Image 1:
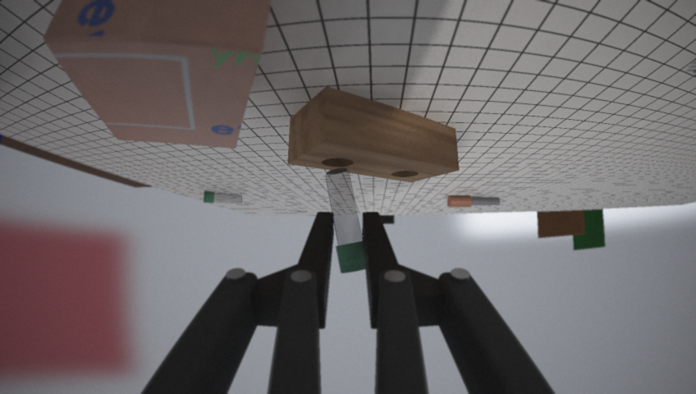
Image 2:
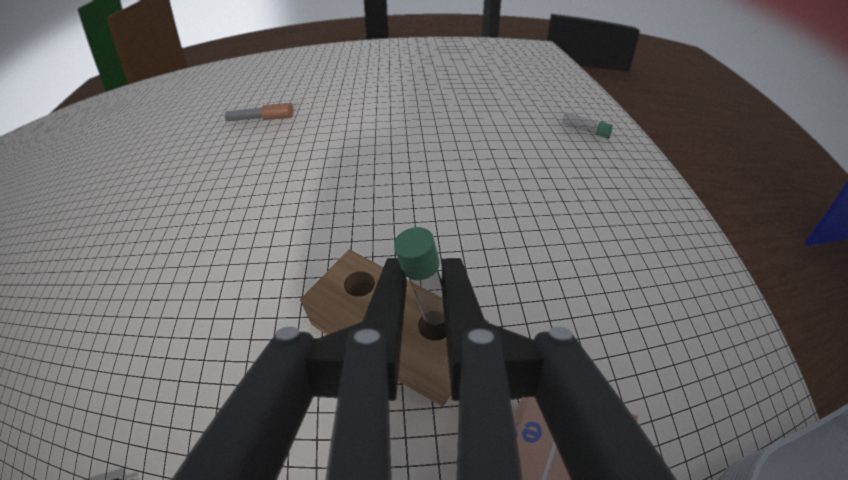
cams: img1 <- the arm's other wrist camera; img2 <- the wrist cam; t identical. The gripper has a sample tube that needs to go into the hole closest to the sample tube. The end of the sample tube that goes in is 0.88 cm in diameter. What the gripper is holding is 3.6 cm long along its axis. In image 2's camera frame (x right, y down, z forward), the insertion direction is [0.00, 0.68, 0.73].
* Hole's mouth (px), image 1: (337, 162)
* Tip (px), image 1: (336, 171)
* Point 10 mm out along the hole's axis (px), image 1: (337, 190)
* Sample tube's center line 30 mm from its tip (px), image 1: (352, 254)
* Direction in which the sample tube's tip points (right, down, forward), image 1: [-0.19, -0.97, 0.15]
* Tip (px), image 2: (436, 314)
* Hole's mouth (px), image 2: (435, 325)
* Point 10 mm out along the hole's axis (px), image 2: (435, 309)
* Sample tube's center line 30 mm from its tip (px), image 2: (418, 255)
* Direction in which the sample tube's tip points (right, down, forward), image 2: [0.19, 0.67, 0.72]
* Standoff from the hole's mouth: 0.2 cm
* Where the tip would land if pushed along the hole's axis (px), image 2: (436, 317)
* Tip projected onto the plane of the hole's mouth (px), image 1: (336, 164)
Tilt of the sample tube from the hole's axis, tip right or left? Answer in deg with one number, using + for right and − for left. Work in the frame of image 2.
+11
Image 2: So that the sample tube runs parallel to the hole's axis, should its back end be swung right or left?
Right
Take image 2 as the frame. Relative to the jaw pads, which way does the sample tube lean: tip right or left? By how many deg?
Right, 11 deg
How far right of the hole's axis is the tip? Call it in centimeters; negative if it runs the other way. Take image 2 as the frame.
0.0
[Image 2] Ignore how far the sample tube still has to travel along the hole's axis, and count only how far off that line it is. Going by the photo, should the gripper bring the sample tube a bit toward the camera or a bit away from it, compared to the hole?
A bit toward the camera, 3 mm.
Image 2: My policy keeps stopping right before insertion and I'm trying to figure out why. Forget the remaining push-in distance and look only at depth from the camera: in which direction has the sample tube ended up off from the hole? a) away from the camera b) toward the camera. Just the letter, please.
a
